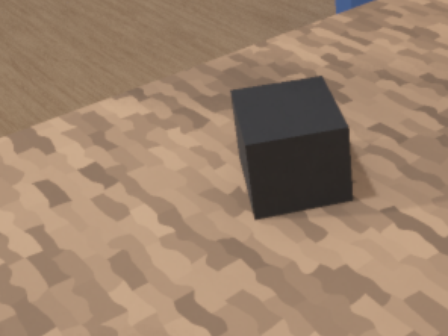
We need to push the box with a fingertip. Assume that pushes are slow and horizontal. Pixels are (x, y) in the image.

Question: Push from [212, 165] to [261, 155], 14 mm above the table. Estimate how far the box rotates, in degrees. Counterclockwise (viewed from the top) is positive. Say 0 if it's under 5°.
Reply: -9
